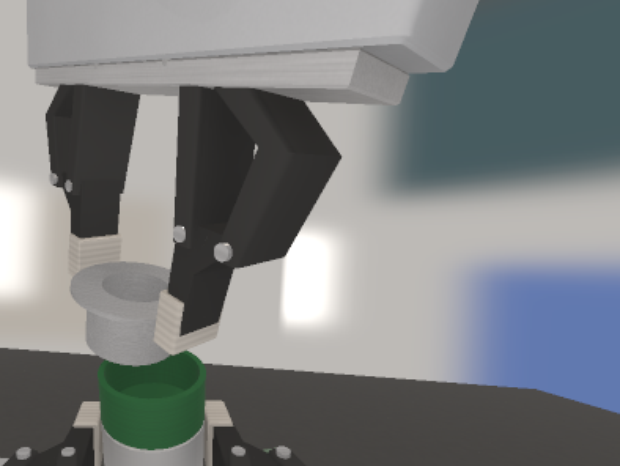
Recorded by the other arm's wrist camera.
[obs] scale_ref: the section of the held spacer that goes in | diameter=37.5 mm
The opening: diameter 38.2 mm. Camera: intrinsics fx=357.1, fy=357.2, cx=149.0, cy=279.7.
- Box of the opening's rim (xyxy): [104, 346, 199, 398]
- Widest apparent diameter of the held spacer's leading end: 90 px
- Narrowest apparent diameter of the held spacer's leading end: 50 px
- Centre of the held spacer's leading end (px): [130, 337]
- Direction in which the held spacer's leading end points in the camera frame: [-0.11, 0.91, 0.40]
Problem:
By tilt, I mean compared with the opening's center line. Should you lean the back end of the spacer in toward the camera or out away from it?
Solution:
away
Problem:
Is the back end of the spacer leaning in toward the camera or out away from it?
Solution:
toward
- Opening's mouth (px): [151, 369]
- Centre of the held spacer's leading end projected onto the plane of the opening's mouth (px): [131, 357]
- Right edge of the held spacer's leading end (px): [175, 340]
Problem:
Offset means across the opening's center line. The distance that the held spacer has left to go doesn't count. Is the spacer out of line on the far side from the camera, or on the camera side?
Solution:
On the far side from the camera, 9.7 mm.
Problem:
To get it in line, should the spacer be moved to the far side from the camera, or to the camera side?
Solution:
To the camera side, 9.7 mm.
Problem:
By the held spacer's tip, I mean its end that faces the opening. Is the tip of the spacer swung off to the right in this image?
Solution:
No.
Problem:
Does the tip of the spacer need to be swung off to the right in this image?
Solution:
Yes.
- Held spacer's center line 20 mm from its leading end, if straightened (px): [129, 292]
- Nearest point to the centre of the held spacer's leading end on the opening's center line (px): [151, 347]
